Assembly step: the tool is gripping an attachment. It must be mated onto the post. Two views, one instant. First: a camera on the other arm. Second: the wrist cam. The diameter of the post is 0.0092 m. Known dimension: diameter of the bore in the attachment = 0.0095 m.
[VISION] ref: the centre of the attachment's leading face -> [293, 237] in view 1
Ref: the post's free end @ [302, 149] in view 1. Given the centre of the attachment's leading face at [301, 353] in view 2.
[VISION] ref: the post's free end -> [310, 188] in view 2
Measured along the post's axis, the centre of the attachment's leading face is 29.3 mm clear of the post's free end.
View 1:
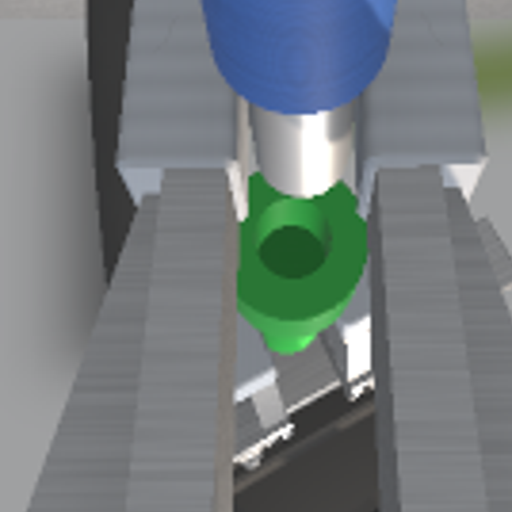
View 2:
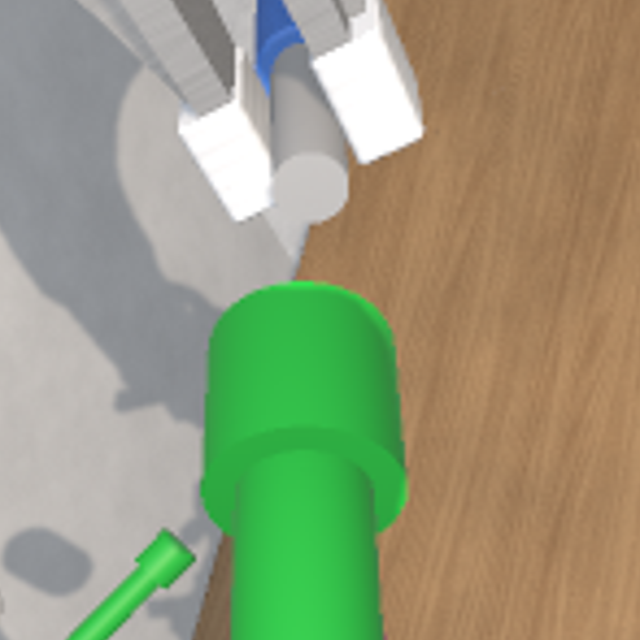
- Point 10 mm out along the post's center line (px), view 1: [302, 180]
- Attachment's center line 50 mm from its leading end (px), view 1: [288, 299]
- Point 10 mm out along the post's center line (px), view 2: [312, 240]
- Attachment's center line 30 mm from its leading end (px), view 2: [306, 604]
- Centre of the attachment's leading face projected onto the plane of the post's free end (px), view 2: [296, 187]
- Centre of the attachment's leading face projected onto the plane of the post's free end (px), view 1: [288, 159]
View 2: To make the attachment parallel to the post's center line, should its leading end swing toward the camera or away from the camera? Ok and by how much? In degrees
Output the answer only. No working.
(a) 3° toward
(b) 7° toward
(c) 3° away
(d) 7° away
c
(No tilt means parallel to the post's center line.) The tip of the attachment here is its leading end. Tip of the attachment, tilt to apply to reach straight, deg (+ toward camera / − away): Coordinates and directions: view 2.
-3°
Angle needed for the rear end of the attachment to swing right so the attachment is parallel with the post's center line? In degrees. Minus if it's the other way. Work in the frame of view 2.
0
